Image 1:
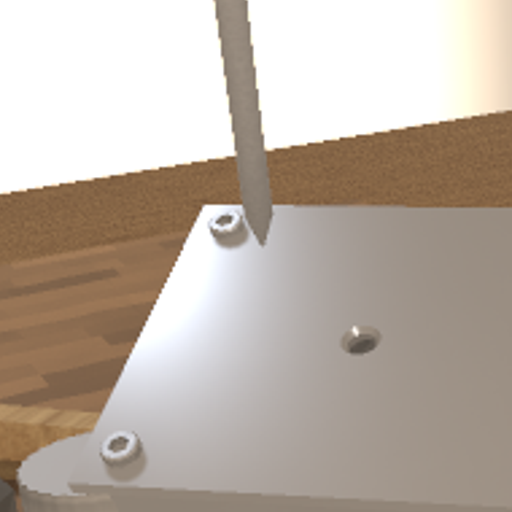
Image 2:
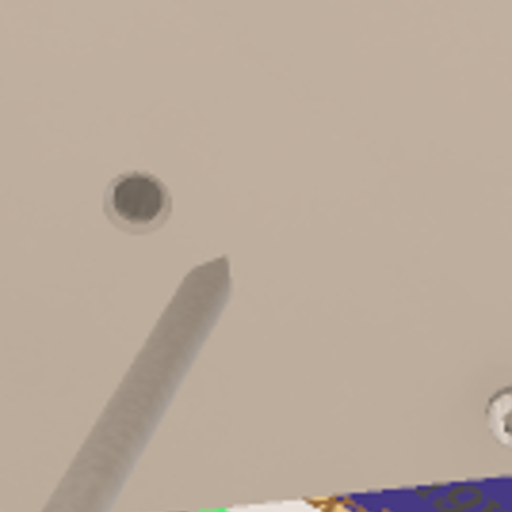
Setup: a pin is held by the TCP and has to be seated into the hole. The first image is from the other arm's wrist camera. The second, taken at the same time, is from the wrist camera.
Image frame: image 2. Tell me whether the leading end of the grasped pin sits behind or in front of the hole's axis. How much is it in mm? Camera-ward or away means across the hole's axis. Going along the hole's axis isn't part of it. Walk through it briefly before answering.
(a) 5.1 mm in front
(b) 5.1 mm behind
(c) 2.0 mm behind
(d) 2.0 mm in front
Image 2: tip at (224,259), hole at (137,203)
Image 1: tip at (262,244), hole at (360,340)
Let g be the gap along the axis, d the offset away from image 2's camera, and s the offset to the right in image 2
s ≈ 7.2 mm
In image 2 it looks 2.7 mm out along the axis: 0.4 g + 0.92 d - 0.04 s = 2.7
In image 1 it looks 15.0 mm out along the axis: 0.73 g + 0.48 d + 0.48 s = 15.0
Solving: g = 19.2 mm, d = -5.1 mm
Answer: a
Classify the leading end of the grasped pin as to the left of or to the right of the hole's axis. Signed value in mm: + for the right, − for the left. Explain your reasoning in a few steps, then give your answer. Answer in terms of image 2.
Tip at (224,259), hole at (137,203)
Gap along the axis ≈ 19.1 mm
Pushed straight in, it lands at (236,162)
Its miss has a component of 91.2 px to the right
Scale that way ≈ 12.59 px/mm
Offset = 91.2 / 12.59 = 7.2 mm
Answer: 7.2
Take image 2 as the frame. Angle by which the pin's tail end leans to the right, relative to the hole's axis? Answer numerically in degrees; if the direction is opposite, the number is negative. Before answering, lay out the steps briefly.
Tip at (224,259)
30 mm back along its center line: (116,443)
If it were straight, that would be at (199,455)
The difference has a component of 84.2 px to the left
At about 16.16 px/mm, that's 84.2 / 16.16 = 5.2 mm
Its tail end leans asin(5.2 / 30) = 10° that way, so its tip points to the right
Answer: -10
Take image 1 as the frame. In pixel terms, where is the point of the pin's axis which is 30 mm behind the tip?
(237,54)
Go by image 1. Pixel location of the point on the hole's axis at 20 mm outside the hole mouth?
(329,228)
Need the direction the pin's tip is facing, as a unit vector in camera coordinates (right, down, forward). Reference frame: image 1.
[-0.04, 0.67, 0.74]
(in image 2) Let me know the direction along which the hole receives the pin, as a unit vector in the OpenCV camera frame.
[0.17, -0.32, 0.93]
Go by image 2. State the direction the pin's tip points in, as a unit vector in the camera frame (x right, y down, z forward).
[0.34, -0.30, 0.89]
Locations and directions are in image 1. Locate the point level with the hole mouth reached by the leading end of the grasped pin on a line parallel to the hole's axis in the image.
(296,350)
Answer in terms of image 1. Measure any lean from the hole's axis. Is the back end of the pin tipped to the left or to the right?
right
